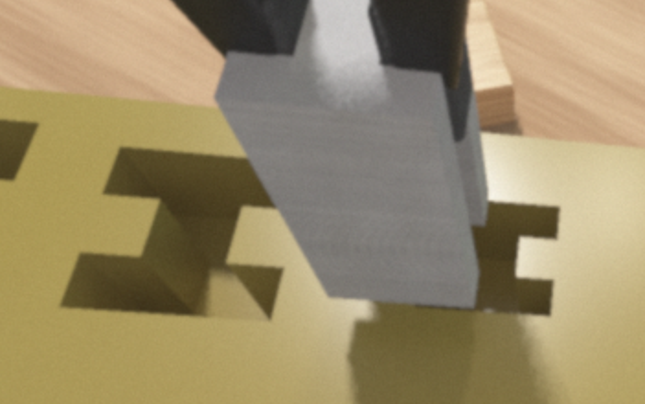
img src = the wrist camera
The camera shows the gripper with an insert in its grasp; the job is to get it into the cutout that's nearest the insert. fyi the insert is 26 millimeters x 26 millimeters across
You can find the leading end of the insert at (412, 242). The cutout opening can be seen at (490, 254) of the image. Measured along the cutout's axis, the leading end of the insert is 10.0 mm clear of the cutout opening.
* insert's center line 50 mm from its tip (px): (345, 35)
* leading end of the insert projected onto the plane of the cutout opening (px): (421, 269)
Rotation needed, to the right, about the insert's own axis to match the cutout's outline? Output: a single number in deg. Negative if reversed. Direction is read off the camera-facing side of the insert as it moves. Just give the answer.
0
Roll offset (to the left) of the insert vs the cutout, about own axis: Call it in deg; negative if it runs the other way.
0
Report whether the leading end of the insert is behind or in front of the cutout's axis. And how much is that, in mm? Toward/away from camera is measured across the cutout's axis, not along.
in front, 1 mm
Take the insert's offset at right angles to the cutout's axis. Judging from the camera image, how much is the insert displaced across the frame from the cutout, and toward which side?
14 mm toward the left
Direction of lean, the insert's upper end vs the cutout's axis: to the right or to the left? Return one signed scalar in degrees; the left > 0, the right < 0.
0
